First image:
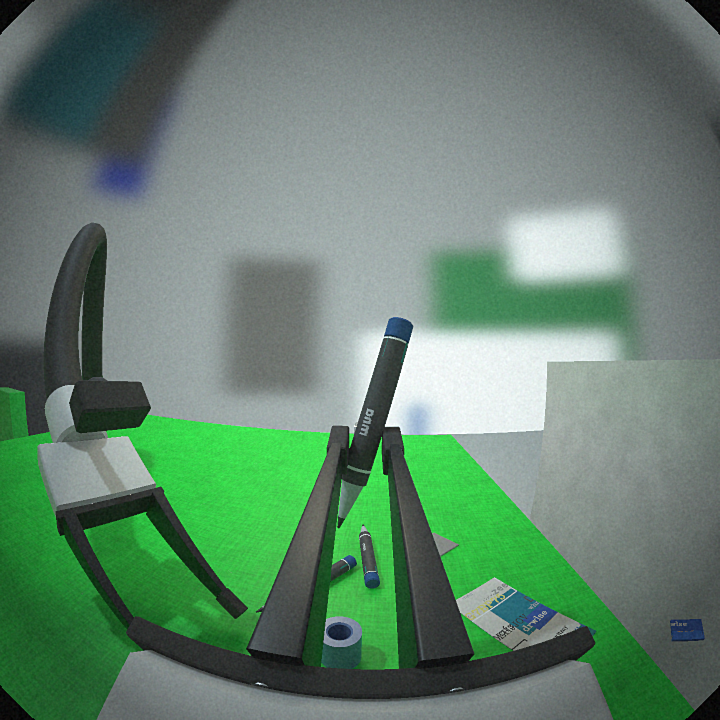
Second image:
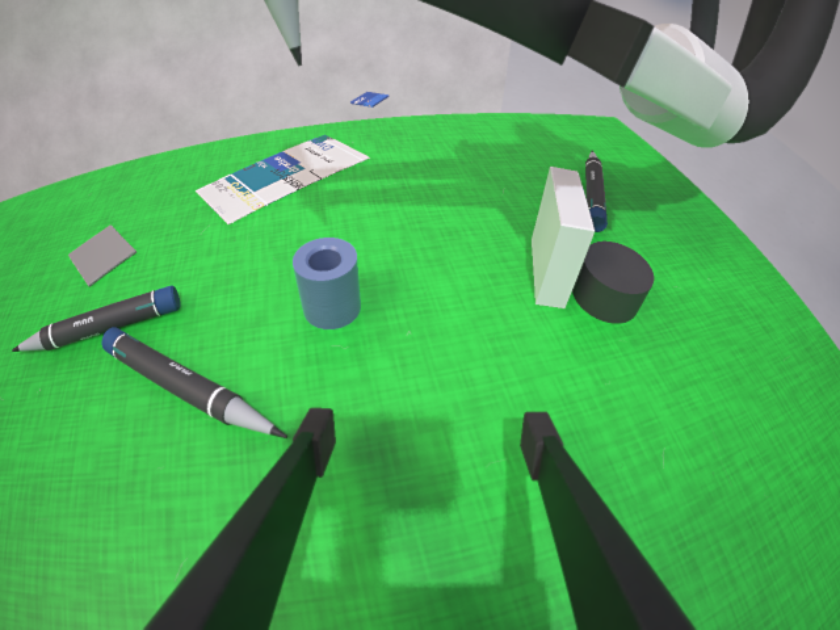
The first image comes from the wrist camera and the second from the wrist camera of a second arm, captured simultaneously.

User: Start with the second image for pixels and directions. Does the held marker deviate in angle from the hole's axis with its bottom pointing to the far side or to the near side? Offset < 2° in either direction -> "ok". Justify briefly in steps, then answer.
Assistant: If it were straight, the held marker would be seen about 74° from end-on
It's seen about 90° from end-on
Its upper end leans 90 - 74 = 16° to the far side, so its bottom points to the near side
Answer: near side

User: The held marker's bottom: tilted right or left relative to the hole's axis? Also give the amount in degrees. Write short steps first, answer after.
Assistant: Bottom at (300, 65)
20 mm back along its center line: (284, 8)
If it were straight, that would be at (295, 6)
The difference has a component of 12.0 px left
At about 3.29 px/mm, that's 12.0 / 3.29 = 3.6 mm
Its upper end leans asin(3.6 / 20) = 10° that way, so its bottom points right
Answer: right, 10°
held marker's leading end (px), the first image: (338, 527)
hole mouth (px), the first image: (339, 631)
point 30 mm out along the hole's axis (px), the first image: (338, 600)
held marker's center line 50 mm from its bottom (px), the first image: (368, 433)
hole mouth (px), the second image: (324, 257)
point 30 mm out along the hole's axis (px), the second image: (316, 198)
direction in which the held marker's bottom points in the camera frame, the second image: [0.20, 0.79, 0.58]
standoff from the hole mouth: 81.8 mm
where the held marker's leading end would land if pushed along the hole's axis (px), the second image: (322, 257)
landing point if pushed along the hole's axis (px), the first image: (340, 630)

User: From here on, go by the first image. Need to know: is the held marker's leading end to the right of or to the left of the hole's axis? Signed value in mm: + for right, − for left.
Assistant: 0.7
